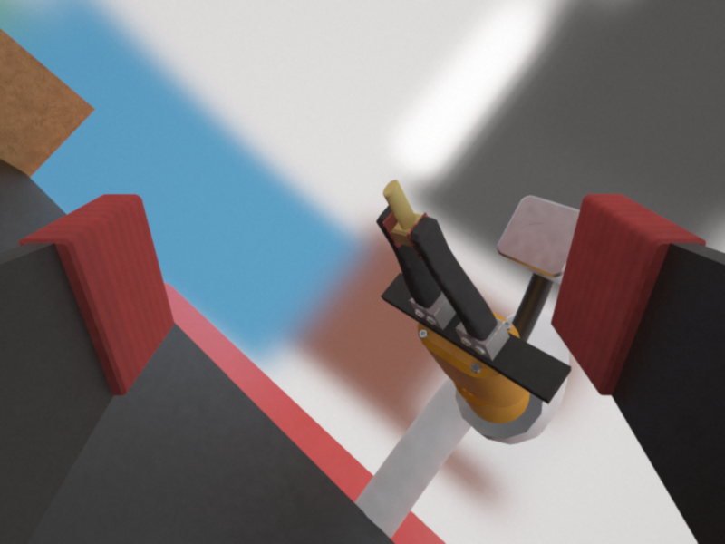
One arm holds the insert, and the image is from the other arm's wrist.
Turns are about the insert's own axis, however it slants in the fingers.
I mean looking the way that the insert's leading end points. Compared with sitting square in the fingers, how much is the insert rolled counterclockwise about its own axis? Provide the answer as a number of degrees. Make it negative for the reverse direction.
-8.6
